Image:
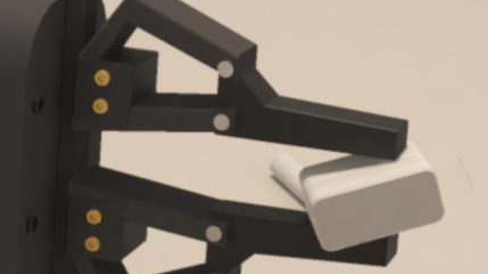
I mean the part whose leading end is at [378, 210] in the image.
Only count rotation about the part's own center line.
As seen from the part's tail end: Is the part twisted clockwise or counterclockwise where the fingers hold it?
clockwise
